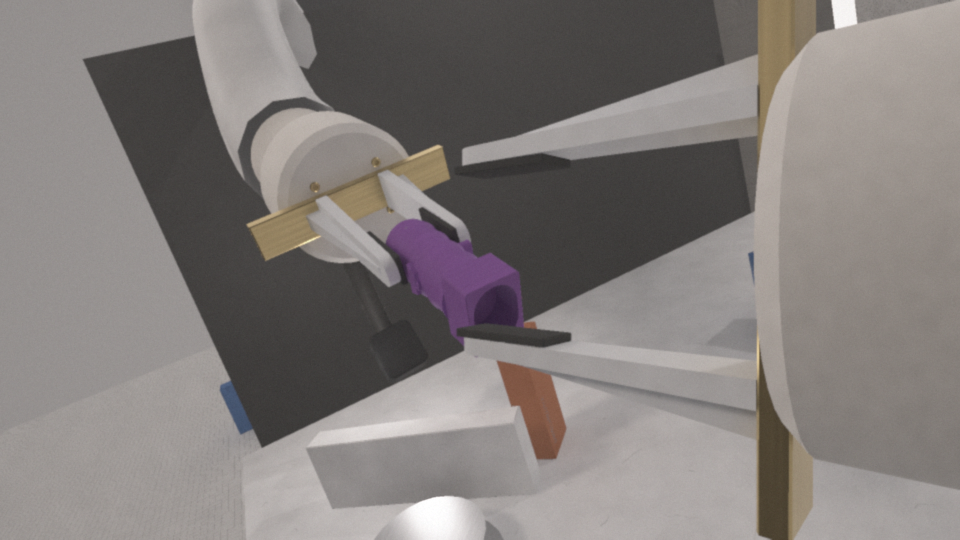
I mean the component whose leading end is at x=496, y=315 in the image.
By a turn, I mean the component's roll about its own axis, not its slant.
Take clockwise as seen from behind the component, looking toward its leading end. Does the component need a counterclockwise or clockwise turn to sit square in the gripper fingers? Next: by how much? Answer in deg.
Clockwise, 4°
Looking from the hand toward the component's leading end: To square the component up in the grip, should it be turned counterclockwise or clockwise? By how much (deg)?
Clockwise, 4°
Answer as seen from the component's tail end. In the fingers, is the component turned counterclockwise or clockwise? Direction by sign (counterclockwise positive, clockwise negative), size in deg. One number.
4
